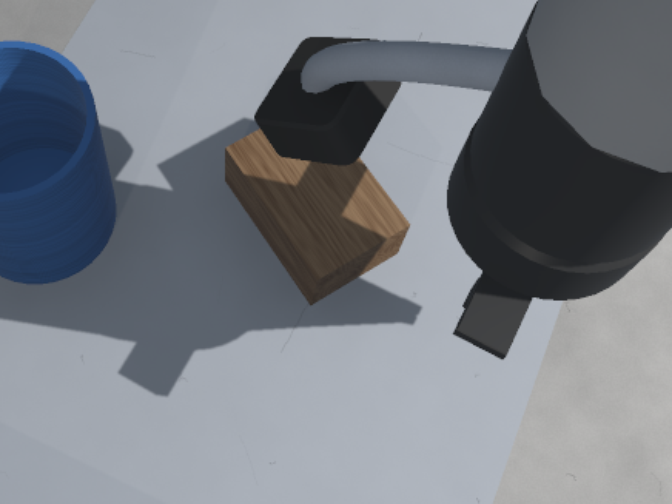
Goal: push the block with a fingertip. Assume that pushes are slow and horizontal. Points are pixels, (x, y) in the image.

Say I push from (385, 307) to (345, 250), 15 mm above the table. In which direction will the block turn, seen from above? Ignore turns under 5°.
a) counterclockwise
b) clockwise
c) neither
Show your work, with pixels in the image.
In the image, it goes mostly up.
The center of mass is at (312, 201).
The push's line passes through the center of mass.
Pushing up, through the center of mass, slides it with almost no turn.
Answer: c
